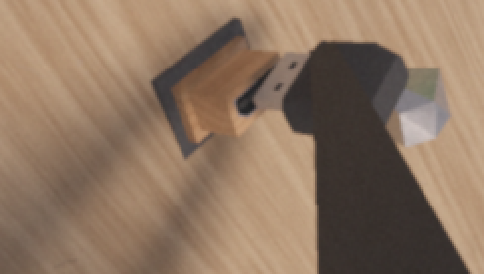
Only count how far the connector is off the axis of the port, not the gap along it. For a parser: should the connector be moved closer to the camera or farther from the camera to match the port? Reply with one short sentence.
It should be moved closer to the camera.
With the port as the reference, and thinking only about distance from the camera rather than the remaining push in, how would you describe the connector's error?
Further from the camera than the target
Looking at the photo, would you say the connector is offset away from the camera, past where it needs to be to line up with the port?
Yes
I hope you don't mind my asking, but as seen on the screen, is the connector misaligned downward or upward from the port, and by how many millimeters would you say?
Upward, 2.5 mm
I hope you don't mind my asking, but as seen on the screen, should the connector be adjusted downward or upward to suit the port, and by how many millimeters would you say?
Downward, 2.5 mm
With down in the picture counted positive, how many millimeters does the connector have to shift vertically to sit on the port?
2.5 mm
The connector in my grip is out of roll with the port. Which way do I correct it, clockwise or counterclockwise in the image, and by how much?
Clockwise, by 14°.
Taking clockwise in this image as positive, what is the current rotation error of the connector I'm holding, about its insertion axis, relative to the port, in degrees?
-14°
